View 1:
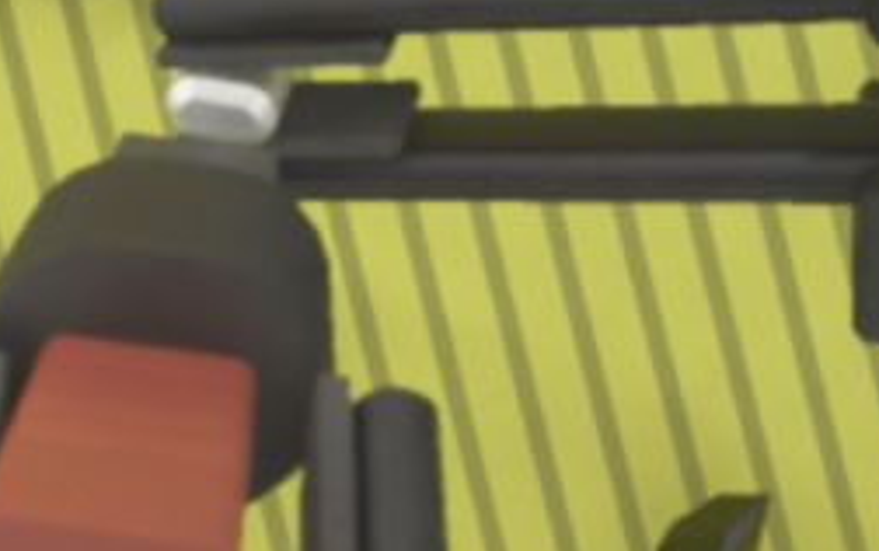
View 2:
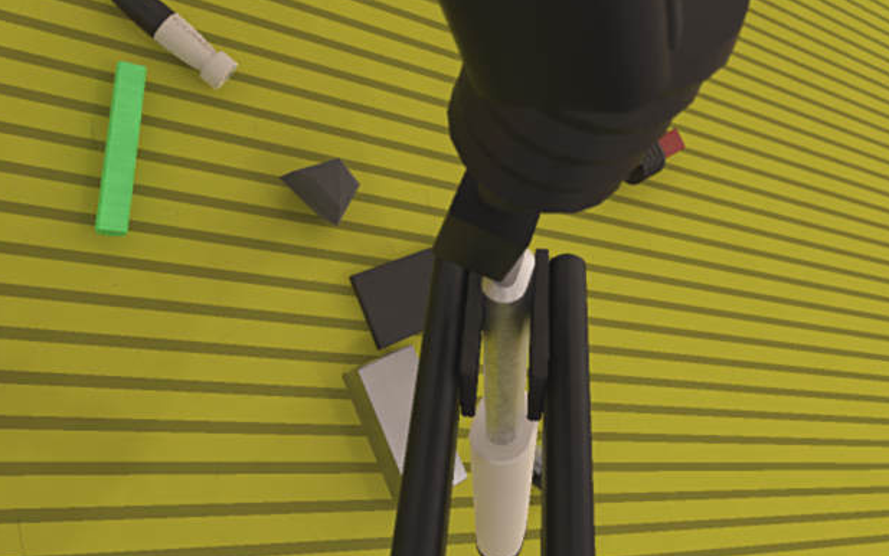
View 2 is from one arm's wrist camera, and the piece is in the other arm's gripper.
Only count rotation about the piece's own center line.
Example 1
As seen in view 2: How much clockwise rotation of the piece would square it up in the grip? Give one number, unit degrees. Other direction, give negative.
-3

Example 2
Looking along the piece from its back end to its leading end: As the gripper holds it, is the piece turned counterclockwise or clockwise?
Clockwise

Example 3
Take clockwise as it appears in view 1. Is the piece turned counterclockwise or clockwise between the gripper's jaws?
Clockwise
